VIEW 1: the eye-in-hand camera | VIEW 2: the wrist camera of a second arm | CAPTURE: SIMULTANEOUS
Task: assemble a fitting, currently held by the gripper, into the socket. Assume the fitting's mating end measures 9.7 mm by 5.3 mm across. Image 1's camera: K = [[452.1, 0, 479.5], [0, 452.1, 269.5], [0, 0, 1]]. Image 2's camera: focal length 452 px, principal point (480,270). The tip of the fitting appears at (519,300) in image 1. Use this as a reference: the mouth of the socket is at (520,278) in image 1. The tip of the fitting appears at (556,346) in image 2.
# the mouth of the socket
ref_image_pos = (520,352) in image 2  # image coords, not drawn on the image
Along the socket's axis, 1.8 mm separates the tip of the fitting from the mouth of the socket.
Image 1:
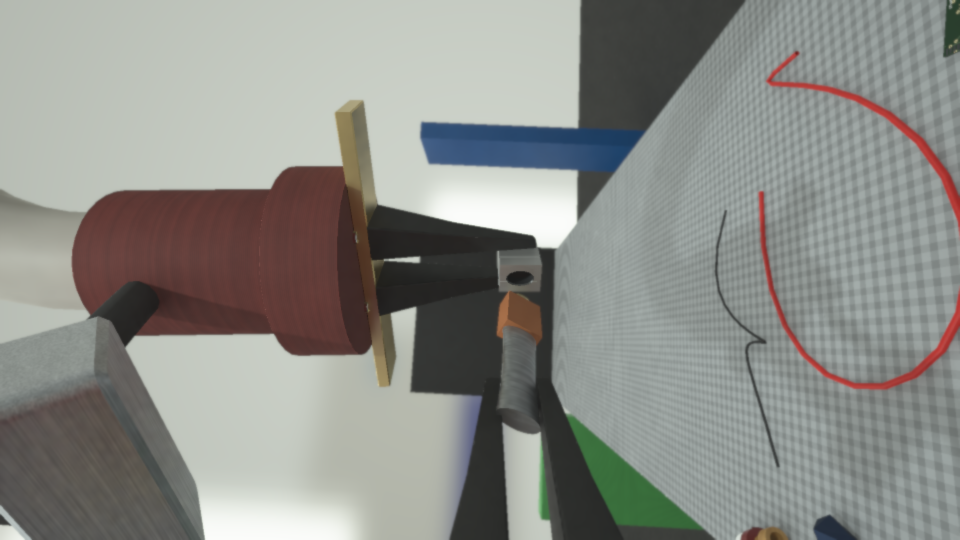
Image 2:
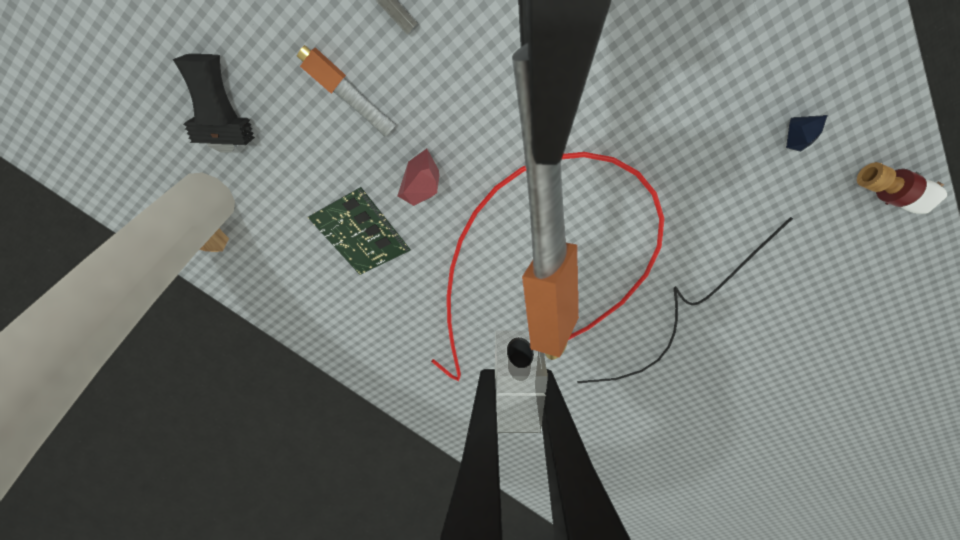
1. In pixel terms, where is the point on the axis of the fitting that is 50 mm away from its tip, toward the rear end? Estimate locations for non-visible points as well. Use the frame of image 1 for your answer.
(519,368)

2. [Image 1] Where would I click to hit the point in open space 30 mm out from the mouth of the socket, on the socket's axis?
(526,323)

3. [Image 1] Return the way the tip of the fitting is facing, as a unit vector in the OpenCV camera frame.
[0.09, -0.37, 0.92]

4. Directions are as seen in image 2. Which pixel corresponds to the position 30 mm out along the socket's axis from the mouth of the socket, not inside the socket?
(526,258)

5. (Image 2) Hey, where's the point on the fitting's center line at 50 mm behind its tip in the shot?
(544,180)

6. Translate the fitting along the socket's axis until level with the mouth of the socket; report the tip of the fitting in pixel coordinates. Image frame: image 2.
(555,351)

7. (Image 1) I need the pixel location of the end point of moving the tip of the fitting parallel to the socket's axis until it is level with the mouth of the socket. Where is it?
(519,297)

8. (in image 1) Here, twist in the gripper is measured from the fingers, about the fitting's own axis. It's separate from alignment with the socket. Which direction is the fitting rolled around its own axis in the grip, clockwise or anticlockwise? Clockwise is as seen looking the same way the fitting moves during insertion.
clockwise

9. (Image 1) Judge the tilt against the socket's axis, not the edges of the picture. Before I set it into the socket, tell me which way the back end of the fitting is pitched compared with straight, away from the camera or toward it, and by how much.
Toward the camera by 9°

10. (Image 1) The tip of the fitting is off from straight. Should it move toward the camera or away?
toward

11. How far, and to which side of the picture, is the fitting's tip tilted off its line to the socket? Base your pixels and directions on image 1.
3° to the right

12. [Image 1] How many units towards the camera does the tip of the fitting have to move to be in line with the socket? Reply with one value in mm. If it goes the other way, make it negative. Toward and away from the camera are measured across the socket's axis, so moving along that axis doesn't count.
9.5

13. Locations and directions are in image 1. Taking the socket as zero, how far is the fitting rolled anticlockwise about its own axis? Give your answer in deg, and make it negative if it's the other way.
-28

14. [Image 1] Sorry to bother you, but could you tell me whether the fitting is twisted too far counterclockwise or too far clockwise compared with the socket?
Clockwise

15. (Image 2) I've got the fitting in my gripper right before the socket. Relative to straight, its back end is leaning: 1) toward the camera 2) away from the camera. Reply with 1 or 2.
1

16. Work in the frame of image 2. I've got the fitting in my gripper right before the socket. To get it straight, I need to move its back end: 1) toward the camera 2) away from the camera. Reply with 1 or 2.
2
